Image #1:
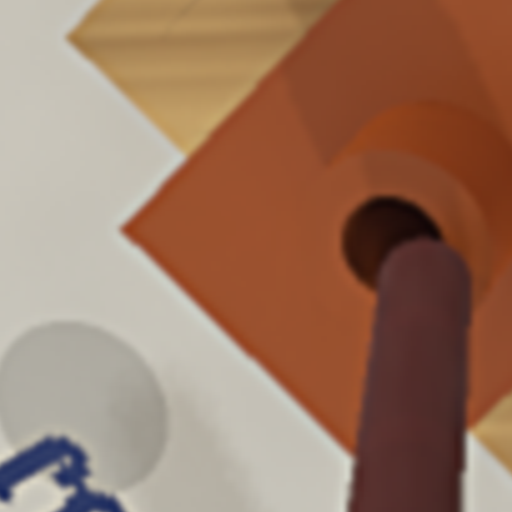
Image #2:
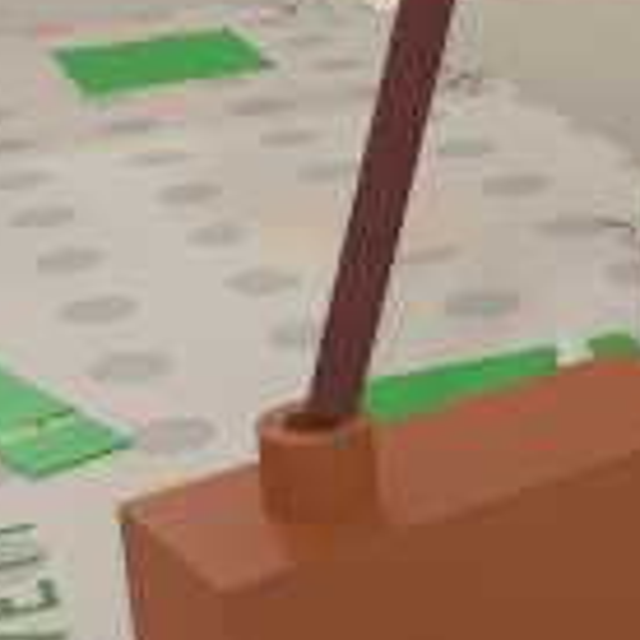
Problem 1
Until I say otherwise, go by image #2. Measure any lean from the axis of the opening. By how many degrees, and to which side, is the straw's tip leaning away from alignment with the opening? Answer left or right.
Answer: 17 degrees, left
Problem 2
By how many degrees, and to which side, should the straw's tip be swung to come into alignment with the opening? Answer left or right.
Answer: 17 degrees, right
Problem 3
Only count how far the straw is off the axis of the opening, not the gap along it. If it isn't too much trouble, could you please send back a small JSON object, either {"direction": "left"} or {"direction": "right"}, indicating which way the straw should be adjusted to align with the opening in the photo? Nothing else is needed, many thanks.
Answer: {"direction": "left"}
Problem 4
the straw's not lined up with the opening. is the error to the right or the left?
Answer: to the right
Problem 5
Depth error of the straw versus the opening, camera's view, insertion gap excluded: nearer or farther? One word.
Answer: nearer
